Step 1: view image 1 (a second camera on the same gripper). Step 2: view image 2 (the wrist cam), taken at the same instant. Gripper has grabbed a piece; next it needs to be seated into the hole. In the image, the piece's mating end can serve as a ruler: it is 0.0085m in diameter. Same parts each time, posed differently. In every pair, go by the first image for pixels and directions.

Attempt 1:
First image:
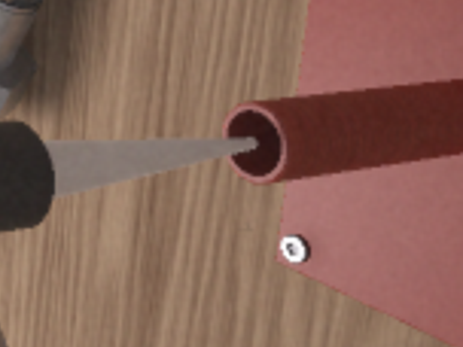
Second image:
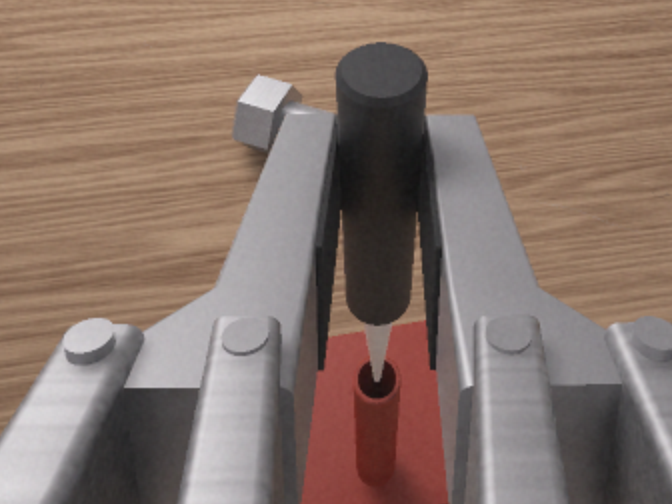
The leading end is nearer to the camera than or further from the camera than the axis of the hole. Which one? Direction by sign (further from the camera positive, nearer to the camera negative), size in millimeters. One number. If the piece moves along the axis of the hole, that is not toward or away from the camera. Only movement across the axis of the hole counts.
0.0
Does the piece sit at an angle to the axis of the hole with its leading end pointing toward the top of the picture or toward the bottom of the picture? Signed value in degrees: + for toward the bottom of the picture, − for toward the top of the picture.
0
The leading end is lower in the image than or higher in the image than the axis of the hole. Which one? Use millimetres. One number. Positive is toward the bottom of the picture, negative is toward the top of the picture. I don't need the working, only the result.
0.0
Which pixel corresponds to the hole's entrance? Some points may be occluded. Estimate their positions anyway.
(253, 143)

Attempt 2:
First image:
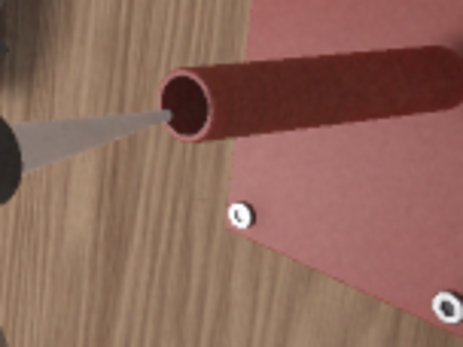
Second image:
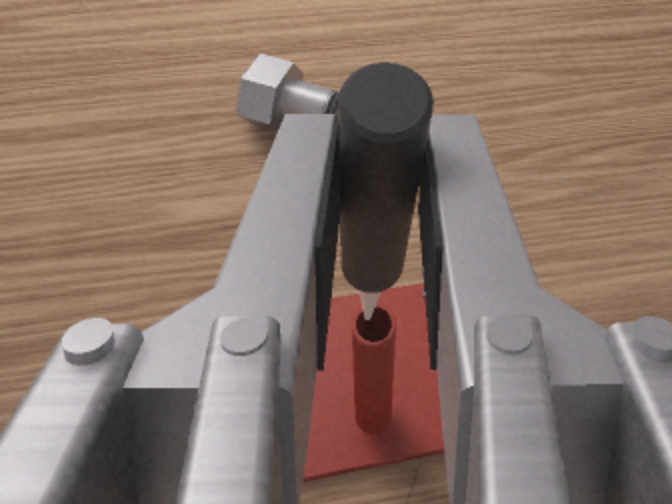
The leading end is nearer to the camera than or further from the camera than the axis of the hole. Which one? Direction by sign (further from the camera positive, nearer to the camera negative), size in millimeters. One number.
1.4
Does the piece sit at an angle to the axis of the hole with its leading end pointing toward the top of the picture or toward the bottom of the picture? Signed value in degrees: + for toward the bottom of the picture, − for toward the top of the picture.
-4
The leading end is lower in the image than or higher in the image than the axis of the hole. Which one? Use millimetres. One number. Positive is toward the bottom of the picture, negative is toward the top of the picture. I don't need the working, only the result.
1.2
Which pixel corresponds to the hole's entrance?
(184, 105)

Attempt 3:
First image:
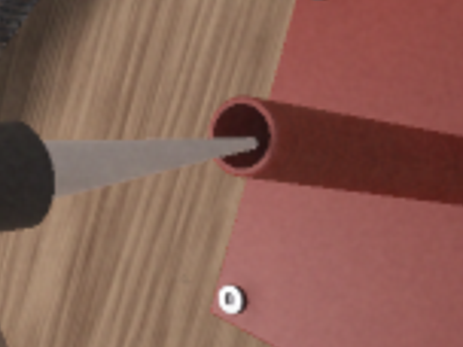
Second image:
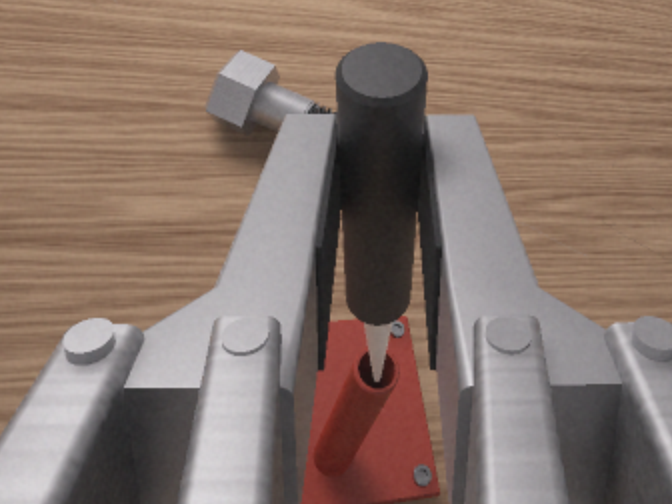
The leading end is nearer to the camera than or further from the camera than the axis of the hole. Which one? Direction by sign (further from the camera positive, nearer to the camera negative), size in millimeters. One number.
-2.4
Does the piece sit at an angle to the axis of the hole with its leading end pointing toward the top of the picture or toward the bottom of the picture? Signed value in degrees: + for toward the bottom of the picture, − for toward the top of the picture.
-12
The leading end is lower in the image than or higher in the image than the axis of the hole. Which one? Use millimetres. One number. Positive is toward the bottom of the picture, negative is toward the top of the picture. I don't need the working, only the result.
0.8
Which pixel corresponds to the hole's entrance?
(240, 135)

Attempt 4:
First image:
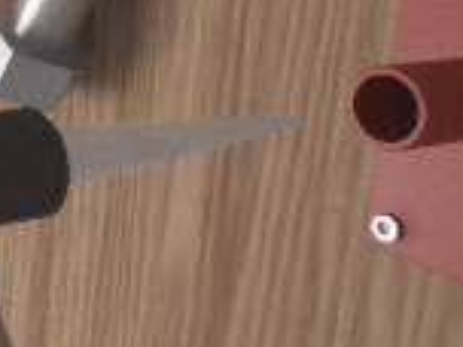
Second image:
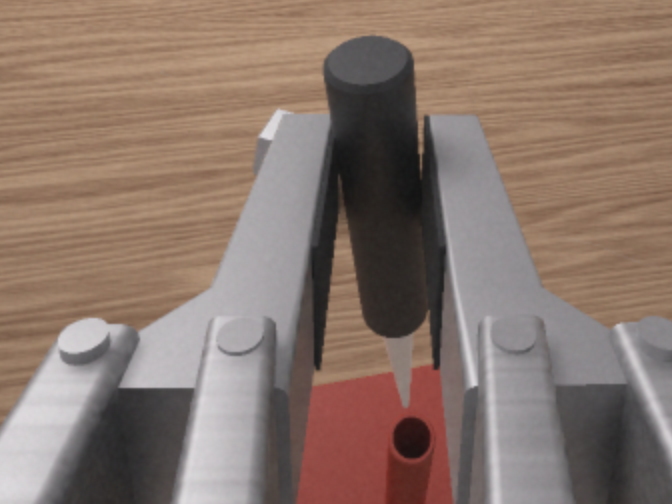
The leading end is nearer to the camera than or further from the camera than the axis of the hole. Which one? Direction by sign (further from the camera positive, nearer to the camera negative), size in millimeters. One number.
3.7
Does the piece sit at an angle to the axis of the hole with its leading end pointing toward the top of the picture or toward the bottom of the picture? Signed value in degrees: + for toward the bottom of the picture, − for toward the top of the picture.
-2
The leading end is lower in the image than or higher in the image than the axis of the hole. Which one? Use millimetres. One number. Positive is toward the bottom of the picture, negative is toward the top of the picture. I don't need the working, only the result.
0.0
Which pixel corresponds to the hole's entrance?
(385, 108)

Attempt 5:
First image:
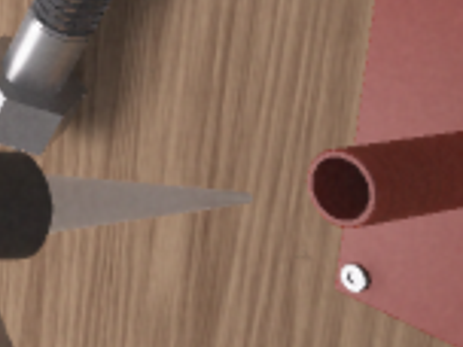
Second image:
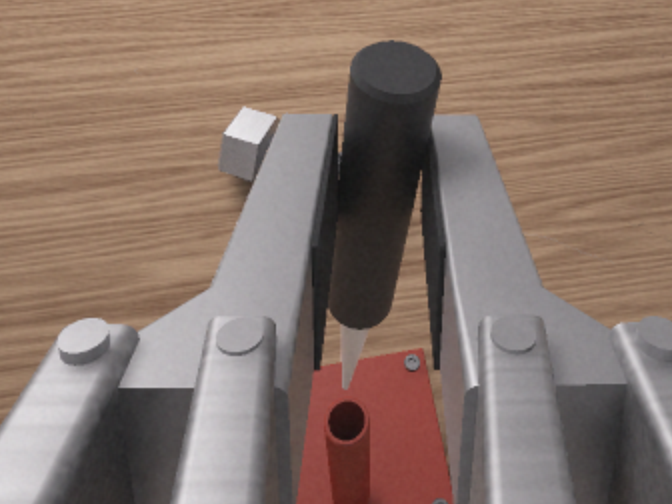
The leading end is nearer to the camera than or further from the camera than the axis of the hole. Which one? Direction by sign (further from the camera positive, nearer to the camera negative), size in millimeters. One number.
1.1
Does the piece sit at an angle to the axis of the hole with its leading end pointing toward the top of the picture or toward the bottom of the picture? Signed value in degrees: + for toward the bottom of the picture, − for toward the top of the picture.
5
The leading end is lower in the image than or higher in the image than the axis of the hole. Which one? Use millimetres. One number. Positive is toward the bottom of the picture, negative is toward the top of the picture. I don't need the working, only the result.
-0.9
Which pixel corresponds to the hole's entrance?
(340, 188)

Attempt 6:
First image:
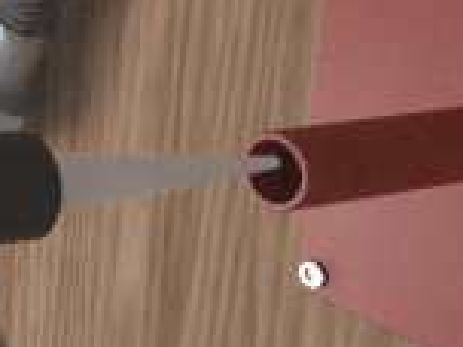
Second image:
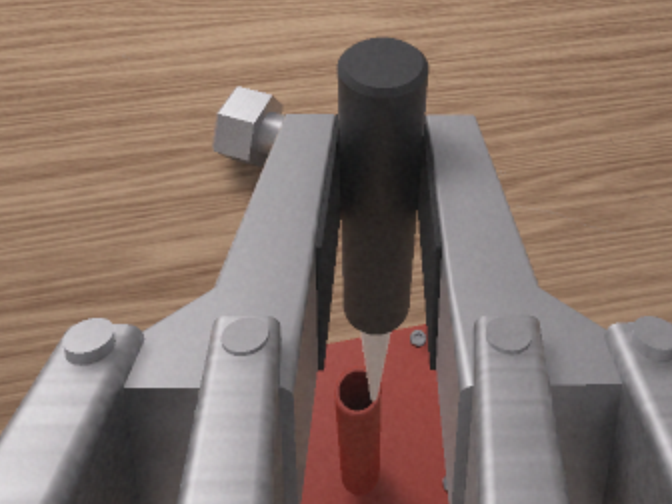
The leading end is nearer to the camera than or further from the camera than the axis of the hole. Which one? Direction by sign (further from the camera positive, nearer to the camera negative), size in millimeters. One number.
-5.7
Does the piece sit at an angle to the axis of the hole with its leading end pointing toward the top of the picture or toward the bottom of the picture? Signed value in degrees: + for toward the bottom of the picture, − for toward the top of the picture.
2
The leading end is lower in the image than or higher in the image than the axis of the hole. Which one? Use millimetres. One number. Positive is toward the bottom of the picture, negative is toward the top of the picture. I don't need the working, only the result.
-1.2
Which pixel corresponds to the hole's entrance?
(273, 171)
